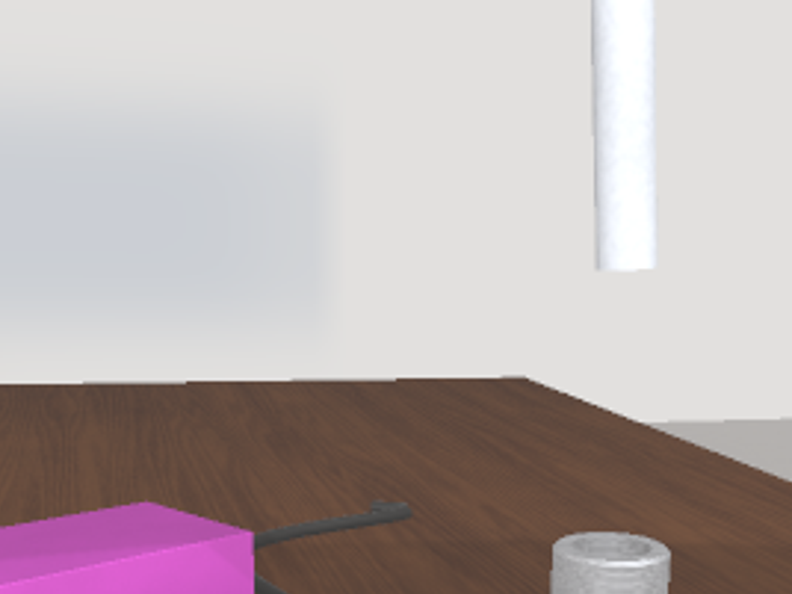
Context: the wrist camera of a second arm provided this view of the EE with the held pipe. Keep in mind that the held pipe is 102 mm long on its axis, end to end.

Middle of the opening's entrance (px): (611, 546)
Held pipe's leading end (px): (626, 268)
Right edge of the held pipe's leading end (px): (657, 267)
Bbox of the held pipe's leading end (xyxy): [596, 266, 657, 270]
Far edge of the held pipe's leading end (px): (626, 266)
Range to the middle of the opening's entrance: 13.0 cm
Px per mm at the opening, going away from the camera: 2.6
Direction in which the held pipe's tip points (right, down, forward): [0.05, 0.96, 0.26]
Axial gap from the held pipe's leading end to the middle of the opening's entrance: 28 mm
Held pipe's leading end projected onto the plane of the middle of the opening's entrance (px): (611, 538)
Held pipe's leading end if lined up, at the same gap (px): (627, 269)
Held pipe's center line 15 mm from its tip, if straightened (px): (635, 108)

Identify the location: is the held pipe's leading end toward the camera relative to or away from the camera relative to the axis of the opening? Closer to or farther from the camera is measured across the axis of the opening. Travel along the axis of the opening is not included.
Away

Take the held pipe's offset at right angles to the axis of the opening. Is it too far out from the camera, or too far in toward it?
Too far out from the camera, 3 mm.

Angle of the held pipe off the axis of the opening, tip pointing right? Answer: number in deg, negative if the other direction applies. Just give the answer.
4

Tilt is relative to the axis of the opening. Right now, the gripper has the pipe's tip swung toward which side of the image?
Right
